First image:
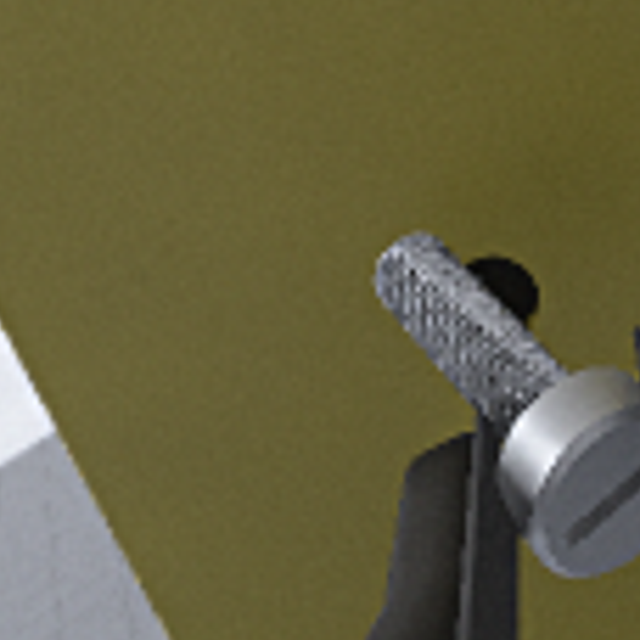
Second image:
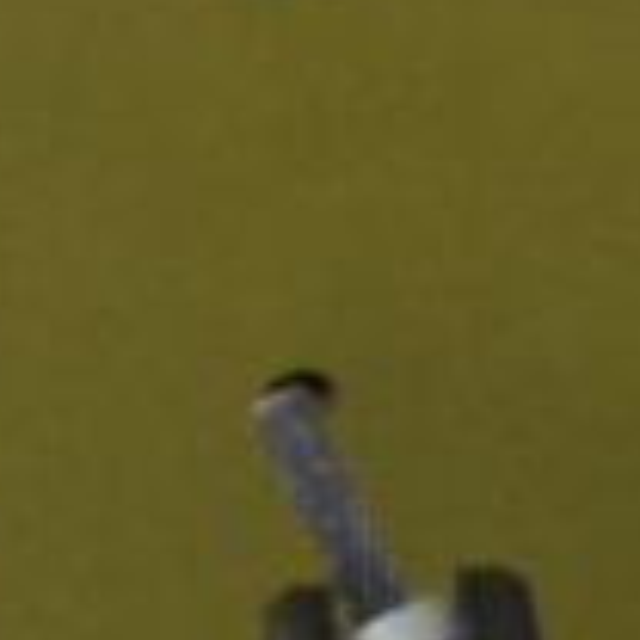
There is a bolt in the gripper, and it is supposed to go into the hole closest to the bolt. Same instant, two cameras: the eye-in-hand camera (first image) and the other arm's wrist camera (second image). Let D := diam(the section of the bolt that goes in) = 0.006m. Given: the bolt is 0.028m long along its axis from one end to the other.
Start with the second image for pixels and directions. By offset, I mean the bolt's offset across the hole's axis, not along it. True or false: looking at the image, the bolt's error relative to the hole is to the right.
False
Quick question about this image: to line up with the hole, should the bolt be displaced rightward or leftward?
It should be displaced rightward.
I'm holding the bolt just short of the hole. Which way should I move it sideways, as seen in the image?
Right.
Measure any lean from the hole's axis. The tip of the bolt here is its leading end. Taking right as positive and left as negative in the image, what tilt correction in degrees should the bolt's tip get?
19°
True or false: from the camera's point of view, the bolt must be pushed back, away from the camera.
True
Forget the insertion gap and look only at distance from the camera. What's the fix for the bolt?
Move it away from the camera.
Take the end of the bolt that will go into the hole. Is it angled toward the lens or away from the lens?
Toward the lens
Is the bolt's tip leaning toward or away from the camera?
It's leaning toward the camera.
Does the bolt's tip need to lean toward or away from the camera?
It needs to lean away from the camera.
